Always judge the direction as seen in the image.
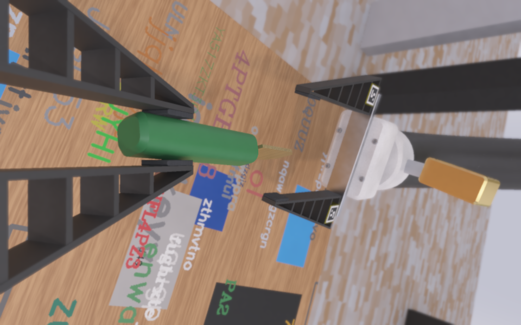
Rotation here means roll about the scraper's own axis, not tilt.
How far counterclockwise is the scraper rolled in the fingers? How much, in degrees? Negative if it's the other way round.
13

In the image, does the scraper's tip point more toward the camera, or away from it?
away

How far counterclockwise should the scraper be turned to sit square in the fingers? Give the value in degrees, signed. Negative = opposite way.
-13
